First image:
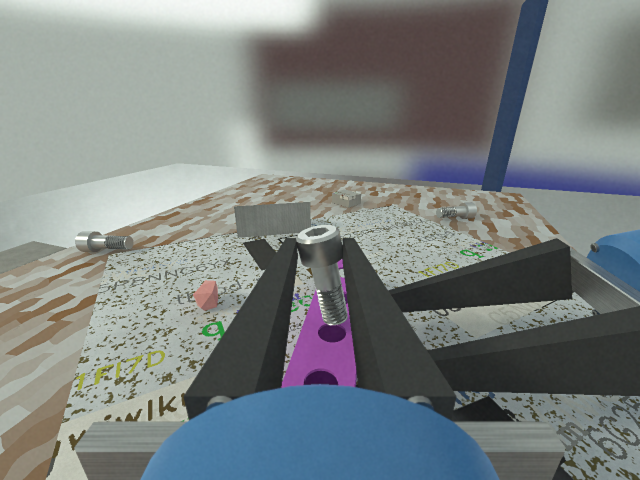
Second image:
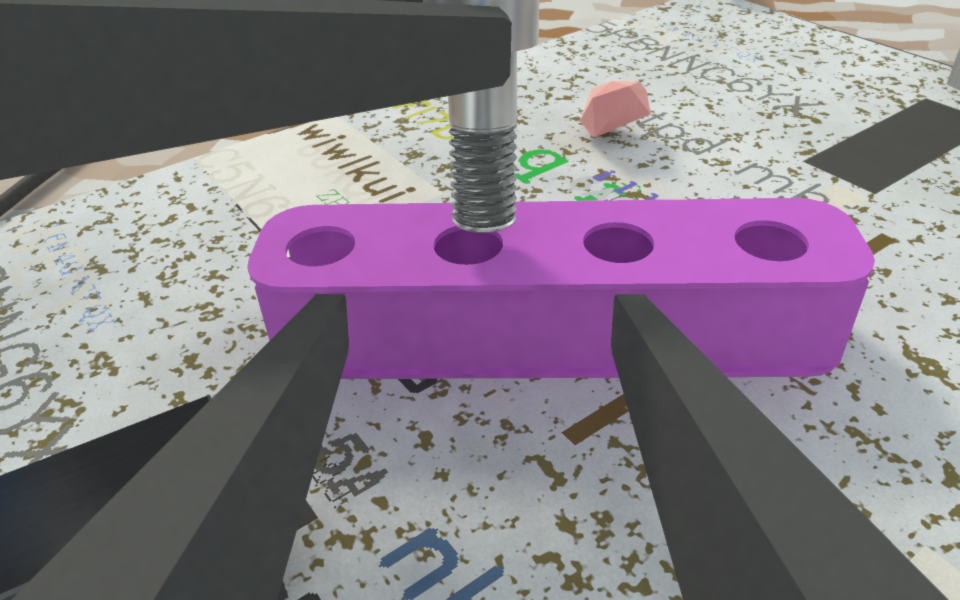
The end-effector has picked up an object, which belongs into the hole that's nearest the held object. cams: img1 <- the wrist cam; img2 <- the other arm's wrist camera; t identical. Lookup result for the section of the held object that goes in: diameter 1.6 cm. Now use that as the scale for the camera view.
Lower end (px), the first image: [335, 318]
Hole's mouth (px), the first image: [332, 332]
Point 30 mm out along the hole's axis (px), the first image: [332, 291]
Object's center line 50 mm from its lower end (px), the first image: [319, 244]
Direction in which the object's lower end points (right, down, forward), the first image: [0.20, 0.92, 0.35]
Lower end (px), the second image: [484, 221]
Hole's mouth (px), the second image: [468, 243]
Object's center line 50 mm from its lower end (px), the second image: [481, 2]
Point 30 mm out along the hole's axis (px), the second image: [462, 135]
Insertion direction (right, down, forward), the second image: [0.03, 0.77, 0.64]
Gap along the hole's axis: 8 mm
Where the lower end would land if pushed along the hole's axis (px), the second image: [485, 247]
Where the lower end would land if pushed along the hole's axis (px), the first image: [335, 328]
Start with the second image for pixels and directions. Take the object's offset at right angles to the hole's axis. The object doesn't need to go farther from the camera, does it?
Yes, it does.
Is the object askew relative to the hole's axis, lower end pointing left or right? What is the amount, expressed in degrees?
Left, 1.4°
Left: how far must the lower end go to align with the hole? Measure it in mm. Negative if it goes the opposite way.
4
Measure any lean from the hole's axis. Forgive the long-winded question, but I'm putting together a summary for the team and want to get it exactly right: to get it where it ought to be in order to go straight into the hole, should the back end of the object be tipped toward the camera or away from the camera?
Toward
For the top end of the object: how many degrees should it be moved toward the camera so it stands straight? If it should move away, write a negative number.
+11.7°
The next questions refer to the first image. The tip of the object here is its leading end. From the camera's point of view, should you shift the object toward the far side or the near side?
The near side
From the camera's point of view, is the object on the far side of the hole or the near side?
The far side
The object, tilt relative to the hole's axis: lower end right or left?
Right
